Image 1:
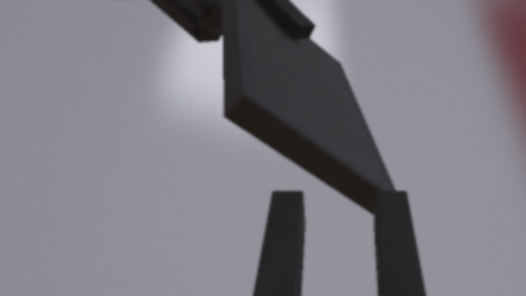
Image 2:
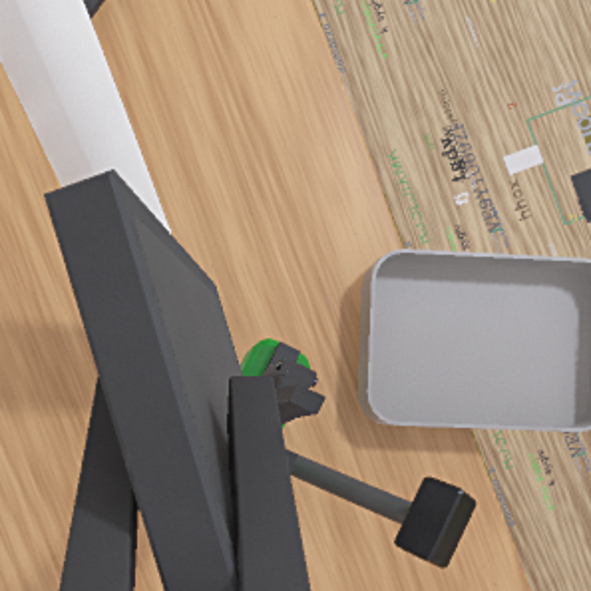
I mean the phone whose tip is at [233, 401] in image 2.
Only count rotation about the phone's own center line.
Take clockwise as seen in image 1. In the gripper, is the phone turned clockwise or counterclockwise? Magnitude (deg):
clockwise, 17 degrees
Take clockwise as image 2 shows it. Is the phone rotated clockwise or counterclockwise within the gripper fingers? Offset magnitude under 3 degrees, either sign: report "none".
counterclockwise
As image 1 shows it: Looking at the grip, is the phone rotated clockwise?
yes
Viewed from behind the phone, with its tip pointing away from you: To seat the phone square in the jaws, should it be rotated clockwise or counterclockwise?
clockwise
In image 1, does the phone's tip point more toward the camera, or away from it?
toward
